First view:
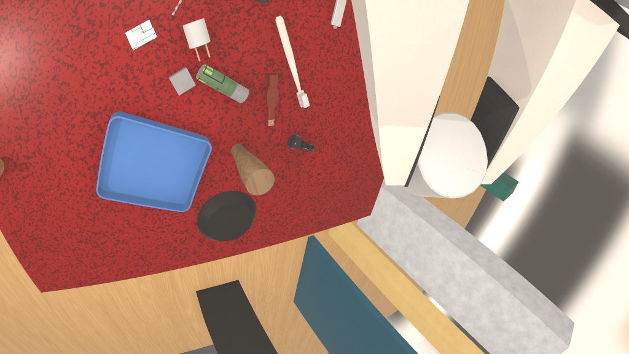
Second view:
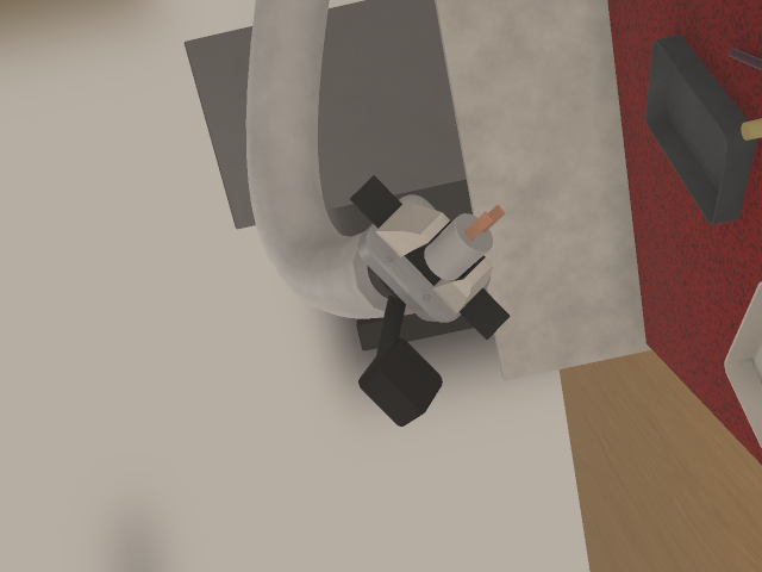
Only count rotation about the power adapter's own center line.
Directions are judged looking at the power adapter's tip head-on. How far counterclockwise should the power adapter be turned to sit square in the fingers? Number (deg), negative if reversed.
12.6

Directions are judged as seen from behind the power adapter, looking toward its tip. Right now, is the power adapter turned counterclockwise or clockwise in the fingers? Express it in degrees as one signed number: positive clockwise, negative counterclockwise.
-12.6

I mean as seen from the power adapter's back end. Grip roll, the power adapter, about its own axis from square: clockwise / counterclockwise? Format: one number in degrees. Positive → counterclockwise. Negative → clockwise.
12.6
